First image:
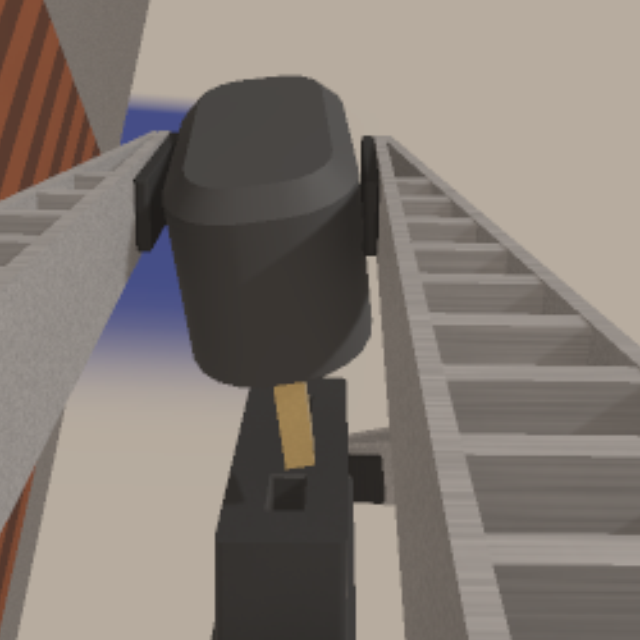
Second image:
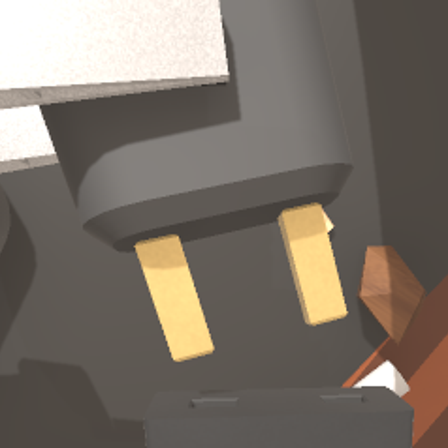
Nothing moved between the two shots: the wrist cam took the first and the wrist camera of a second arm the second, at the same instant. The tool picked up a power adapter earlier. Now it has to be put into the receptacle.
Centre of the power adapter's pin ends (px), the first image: x=297, y=393
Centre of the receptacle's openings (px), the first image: x=291, y=445
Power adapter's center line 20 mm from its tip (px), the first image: x=282, y=286
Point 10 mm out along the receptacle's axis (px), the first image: x=292, y=386
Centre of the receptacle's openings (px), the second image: x=280, y=400
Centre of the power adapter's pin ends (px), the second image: x=262, y=338
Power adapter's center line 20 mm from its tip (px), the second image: x=224, y=208
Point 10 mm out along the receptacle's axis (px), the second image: x=279, y=341
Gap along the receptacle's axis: 0.011 m
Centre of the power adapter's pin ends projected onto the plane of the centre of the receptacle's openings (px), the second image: x=264, y=402
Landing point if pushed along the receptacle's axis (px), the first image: x=296, y=456
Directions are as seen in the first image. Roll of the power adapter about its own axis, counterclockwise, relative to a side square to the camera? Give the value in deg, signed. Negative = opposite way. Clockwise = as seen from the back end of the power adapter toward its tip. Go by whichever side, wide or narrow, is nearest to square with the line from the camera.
-4
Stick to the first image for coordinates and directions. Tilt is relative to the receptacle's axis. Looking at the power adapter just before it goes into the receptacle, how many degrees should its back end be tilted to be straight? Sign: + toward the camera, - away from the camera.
-14°
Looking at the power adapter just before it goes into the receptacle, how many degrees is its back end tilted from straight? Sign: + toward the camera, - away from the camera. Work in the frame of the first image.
+14°
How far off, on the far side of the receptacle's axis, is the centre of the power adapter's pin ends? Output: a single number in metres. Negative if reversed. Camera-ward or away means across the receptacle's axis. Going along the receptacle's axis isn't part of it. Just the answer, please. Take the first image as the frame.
-0.003
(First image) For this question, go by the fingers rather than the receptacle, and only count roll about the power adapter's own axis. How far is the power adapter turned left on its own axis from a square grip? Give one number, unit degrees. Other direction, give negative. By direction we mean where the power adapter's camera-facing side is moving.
-6
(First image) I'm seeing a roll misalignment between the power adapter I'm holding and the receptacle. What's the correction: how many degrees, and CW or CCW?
5° CW
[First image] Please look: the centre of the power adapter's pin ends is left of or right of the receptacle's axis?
Right
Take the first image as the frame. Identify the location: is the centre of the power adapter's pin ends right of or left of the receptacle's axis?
Right
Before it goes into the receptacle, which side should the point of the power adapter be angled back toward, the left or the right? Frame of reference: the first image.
It should be angled back toward the left.
